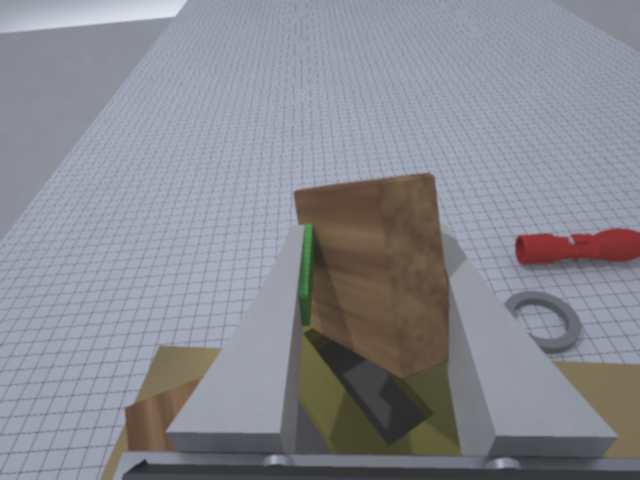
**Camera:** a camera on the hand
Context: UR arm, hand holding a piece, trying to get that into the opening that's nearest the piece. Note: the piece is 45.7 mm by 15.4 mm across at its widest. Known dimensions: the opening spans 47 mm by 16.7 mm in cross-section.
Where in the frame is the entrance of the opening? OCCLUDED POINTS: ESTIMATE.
[362, 369]
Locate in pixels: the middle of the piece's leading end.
[375, 344]
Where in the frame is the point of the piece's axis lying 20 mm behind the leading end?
[365, 272]
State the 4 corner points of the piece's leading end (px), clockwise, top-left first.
[318, 331], [356, 319], [450, 360], [402, 379]
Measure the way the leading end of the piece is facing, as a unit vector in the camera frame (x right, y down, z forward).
[0.15, 0.98, 0.12]
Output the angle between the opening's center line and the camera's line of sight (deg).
33 degrees
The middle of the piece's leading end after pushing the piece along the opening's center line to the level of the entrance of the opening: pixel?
[375, 388]
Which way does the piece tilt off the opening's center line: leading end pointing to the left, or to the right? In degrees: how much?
Right, 6 degrees
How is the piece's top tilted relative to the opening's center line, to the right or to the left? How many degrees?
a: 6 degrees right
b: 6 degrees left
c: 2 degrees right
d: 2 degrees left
b
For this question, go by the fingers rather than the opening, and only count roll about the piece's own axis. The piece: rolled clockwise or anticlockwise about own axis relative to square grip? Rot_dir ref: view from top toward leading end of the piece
Anticlockwise
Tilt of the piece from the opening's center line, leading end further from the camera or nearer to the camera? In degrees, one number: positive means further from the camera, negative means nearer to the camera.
-33
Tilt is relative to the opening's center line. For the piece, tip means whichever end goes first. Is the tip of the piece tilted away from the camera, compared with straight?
No
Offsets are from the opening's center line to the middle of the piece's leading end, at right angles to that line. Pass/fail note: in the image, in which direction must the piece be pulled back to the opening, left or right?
Left
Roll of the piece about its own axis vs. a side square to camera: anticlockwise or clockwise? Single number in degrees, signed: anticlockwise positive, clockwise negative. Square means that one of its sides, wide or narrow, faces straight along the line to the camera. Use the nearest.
30
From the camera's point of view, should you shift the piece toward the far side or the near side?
The far side
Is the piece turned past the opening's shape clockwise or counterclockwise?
clockwise
